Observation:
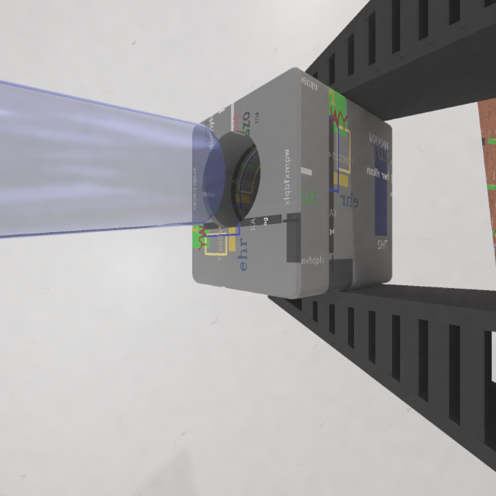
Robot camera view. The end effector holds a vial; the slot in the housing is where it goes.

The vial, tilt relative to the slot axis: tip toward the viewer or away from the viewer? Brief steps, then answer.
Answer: Tip at x=196, y=176
30 mm back along its center line: x=30, y=164
If it were straight, that would be at x=27, y=144
The difference has a component of 1.9 px toward the viewer
At about 0.68 px/mm, that's 1.9 / 0.68 = 2.8 mm
Its tail end leans asin(2.8 / 30) = 5° that way, so its tip points away from the viewer
Final answer: Away

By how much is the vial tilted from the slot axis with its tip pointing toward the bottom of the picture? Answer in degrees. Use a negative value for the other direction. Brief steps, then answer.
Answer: Tip at x=196, y=176
30 mm back along its center line: x=30, y=164
If it were straight, that would be at x=27, y=144
The difference has a component of 18.8 px toward the bottom of the picture
At about 6.79 px/mm, that's 18.8 / 6.79 = 2.8 mm
Its tail end leans asin(2.8 / 30) = 5° that way, so its tip points toward the top of the picture
Final answer: -5

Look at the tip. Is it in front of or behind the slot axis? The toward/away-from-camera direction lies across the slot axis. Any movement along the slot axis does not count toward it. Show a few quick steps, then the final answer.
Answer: Tip at x=196, y=176, slot at x=227, y=180
Gap along the axis ≈ 9.9 mm
Pushed straight in, it lands at x=232, y=182
Its miss has a component of 4.9 px toward the viewer
Scale that way ≈ 2.45 px/mm
Offset = 4.9 / 2.45 = 2.0 mm
Final answer: In front

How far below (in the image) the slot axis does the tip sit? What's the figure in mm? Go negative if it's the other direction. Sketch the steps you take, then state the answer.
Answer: Tip at x=196, y=176, slot at x=227, y=180
Gap along the axis ≈ 9.9 mm
Pushed straight in, it lands at x=232, y=182
Its miss has a component of 1.7 px toward the bottom of the picture
Scale that way ≈ 4.18 px/mm
Offset = 1.7 / 4.18 = 0.4 mm
Final answer: 0.4
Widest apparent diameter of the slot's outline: 98 px
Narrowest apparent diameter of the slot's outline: 57 px
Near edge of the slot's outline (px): x=259, y=185
